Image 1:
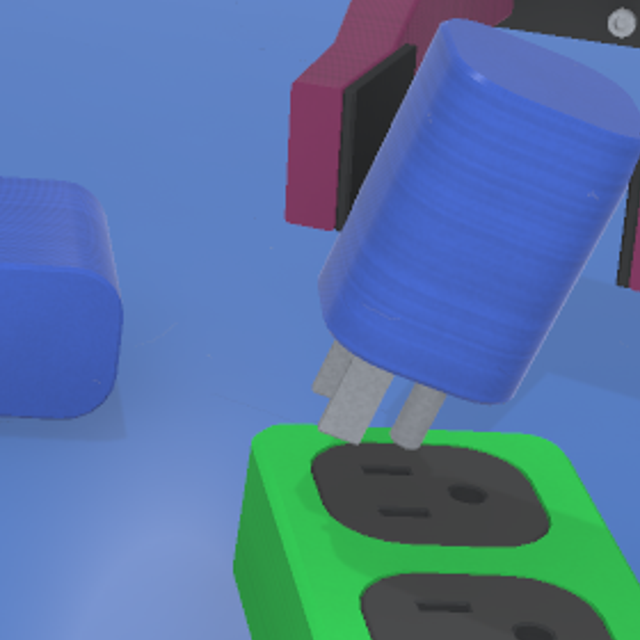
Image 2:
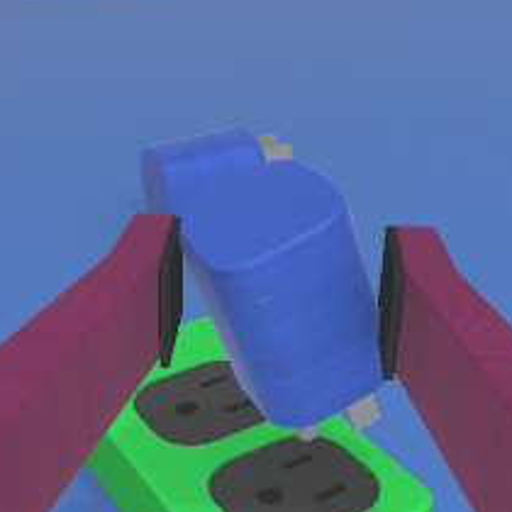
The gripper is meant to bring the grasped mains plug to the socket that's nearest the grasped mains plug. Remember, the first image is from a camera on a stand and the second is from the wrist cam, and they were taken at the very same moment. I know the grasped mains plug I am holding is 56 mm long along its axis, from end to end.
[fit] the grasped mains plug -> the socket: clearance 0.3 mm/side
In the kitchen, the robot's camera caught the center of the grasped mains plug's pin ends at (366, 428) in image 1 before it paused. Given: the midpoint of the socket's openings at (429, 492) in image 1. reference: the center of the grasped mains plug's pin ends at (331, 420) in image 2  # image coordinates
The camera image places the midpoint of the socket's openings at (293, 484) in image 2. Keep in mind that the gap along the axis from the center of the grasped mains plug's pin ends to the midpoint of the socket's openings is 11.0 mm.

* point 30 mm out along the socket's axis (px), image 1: (465, 306)
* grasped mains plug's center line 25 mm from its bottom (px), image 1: (442, 279)
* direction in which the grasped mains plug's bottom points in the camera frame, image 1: [-0.35, 0.80, 0.49]
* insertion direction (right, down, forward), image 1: [-0.08, 0.85, 0.52]
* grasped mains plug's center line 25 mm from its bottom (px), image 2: (301, 335)
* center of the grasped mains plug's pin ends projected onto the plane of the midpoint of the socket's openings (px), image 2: (332, 460)
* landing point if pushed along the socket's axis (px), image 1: (354, 495)
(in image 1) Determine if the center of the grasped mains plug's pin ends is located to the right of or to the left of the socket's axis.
left
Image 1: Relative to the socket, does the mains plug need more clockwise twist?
No.
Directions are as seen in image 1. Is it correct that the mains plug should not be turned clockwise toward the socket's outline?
Yes
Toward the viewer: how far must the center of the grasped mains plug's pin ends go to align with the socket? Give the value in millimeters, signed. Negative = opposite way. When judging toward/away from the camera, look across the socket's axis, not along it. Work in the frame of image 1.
-5
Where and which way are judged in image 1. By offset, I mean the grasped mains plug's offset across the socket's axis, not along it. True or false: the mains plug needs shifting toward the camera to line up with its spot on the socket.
False
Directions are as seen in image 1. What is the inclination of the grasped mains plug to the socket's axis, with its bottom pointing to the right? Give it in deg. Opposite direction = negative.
-16
